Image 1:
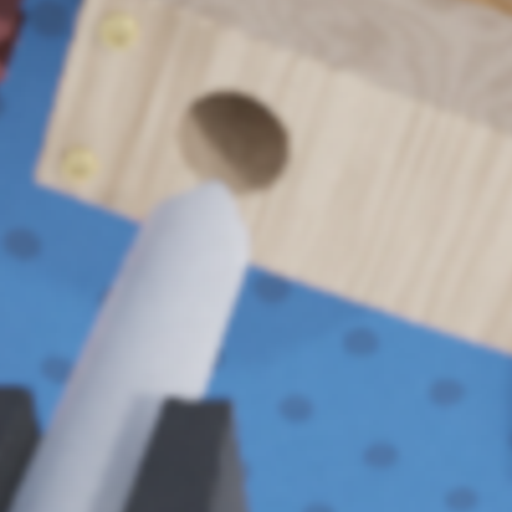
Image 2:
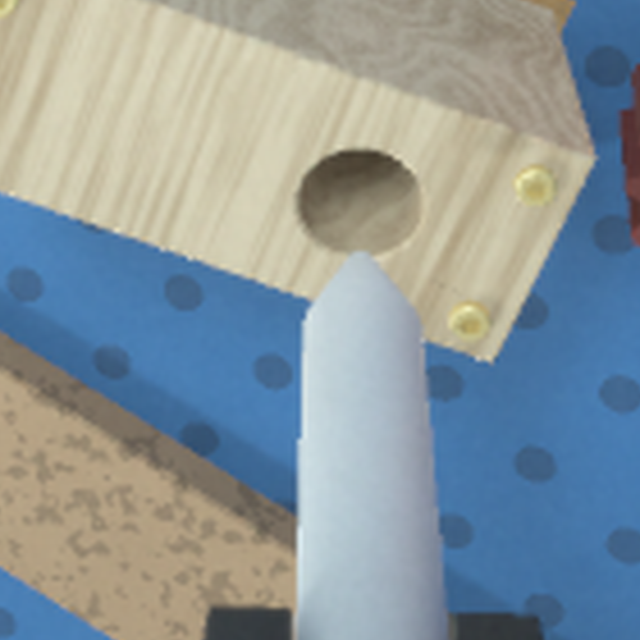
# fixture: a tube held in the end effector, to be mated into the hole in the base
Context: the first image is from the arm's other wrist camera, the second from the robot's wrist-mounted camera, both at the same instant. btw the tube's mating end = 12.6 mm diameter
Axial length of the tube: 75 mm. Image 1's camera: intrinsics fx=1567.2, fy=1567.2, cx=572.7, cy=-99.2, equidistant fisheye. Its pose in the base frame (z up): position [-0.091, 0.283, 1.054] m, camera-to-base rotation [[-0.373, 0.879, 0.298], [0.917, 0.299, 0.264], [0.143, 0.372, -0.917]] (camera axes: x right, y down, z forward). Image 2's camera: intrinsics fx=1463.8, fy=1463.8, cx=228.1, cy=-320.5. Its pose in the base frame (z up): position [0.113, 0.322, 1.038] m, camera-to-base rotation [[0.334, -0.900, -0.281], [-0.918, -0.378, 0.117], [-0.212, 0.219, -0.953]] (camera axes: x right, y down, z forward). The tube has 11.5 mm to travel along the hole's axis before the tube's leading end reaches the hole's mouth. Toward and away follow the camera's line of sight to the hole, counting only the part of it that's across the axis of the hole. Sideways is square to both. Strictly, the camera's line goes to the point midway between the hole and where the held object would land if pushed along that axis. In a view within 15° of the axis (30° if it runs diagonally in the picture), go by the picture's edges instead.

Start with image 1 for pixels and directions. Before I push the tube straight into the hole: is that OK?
Yes. It's lined up and straight, so push it straight in.
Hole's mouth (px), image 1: (231, 144)
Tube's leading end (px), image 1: (215, 192)
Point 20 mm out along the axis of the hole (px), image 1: (198, 222)
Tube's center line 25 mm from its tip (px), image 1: (169, 305)
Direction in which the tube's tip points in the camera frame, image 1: [0.00, -0.32, 0.95]
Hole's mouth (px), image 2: (361, 205)
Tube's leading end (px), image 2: (360, 262)
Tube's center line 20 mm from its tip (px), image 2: (364, 393)
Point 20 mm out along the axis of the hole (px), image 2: (364, 320)
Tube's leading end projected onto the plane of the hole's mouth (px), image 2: (359, 200)
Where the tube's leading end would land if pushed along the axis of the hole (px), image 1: (233, 149)
